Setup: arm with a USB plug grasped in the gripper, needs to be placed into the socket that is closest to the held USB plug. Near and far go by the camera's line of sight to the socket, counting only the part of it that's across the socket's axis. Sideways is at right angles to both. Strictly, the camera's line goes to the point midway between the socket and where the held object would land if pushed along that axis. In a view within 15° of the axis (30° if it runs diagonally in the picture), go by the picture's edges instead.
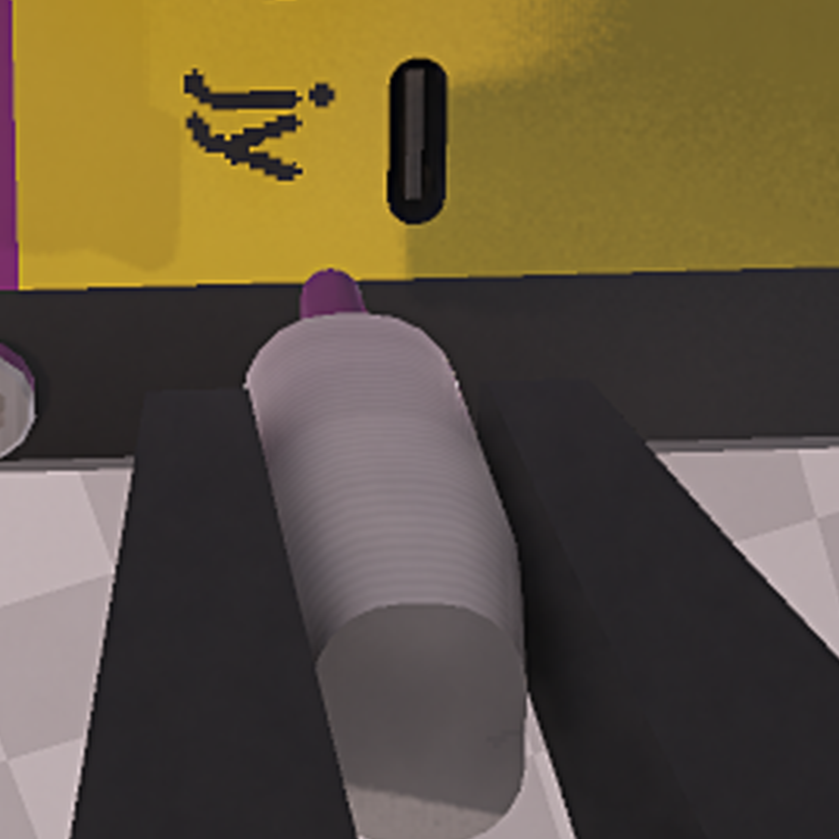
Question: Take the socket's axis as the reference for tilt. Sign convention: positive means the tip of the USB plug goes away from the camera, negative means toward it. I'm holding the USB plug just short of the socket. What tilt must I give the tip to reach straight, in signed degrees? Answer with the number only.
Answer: -6

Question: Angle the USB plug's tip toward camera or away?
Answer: toward

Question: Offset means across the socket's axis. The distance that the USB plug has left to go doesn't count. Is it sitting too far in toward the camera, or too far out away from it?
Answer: Too far out away from it

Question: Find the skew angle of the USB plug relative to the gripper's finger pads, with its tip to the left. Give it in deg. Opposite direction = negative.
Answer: -2

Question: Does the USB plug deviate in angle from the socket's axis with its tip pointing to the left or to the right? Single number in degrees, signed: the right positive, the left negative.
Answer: +1

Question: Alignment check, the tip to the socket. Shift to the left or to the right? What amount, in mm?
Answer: 7.1 mm right

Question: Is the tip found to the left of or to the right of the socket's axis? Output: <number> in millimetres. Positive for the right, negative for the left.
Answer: -7.1
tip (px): (330, 358)
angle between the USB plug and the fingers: 6°
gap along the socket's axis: 11.5 mm
